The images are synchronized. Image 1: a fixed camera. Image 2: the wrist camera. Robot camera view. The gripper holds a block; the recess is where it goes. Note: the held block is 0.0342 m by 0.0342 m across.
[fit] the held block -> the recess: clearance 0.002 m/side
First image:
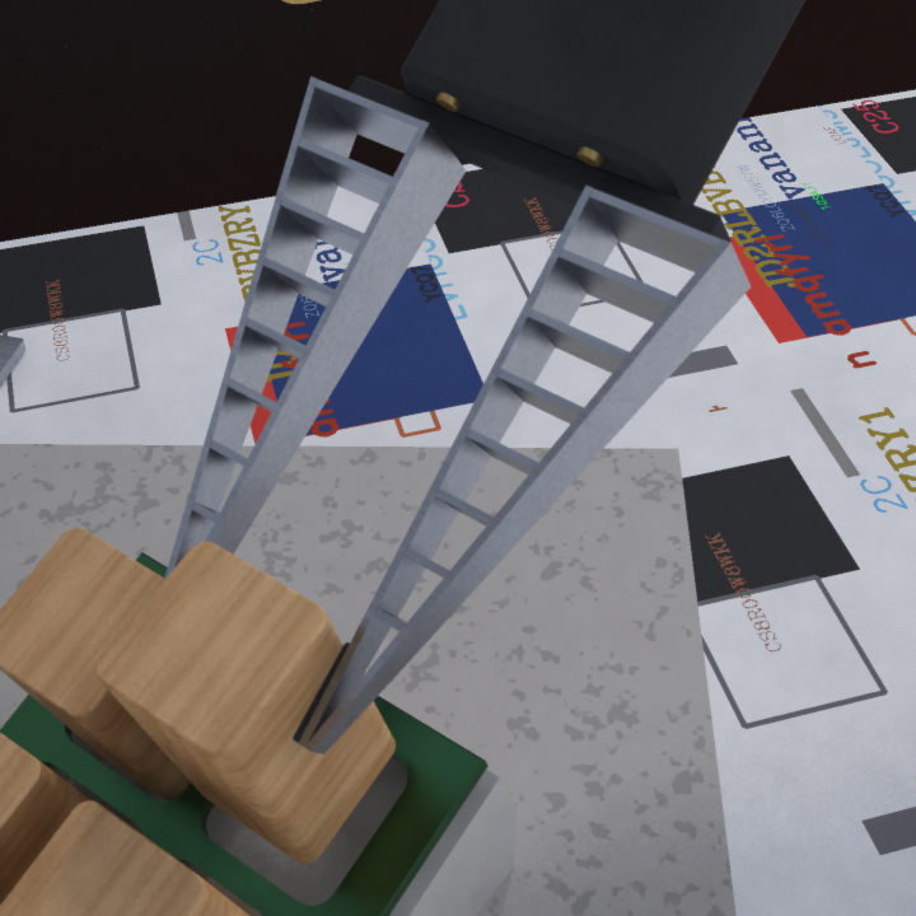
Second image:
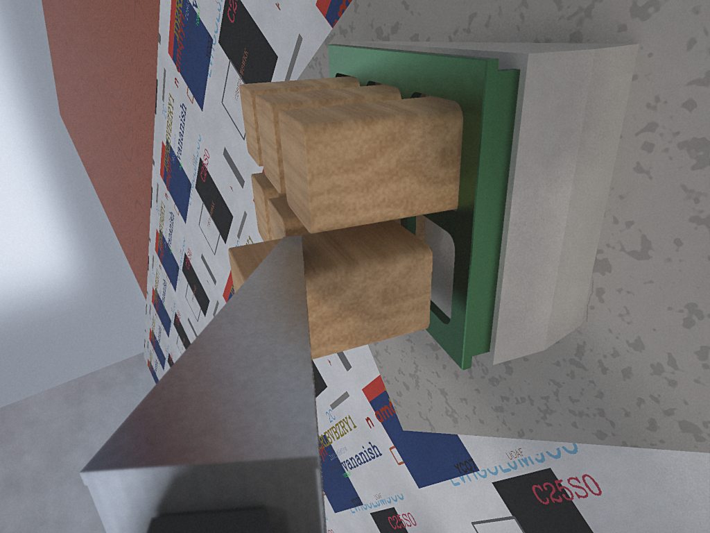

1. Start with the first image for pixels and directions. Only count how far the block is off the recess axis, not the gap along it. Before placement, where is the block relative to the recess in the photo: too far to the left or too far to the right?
It's too far to the right.
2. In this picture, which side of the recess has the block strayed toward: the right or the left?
It has strayed toward the right.
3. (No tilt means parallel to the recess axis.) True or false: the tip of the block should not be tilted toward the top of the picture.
False
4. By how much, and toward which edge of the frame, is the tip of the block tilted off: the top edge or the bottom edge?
2° toward the bottom edge
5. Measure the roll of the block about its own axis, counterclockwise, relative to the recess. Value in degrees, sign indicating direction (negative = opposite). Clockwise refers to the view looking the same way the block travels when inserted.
0
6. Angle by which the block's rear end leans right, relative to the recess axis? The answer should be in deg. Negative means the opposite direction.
1
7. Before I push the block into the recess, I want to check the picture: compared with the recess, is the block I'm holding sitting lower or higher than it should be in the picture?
higher
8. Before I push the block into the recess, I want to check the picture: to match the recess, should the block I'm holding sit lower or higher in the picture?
lower
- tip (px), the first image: x=297, y=766
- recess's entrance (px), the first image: x=303, y=798
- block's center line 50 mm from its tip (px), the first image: x=231, y=673
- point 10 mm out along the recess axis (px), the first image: x=291, y=784
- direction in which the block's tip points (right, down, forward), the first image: [0.18, 0.54, 0.83]
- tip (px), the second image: x=408, y=271
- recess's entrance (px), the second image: x=428, y=264
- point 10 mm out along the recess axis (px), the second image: x=405, y=269
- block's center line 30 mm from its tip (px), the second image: x=335, y=288
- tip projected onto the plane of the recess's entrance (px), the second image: x=433, y=266
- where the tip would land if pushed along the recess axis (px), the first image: x=310, y=781
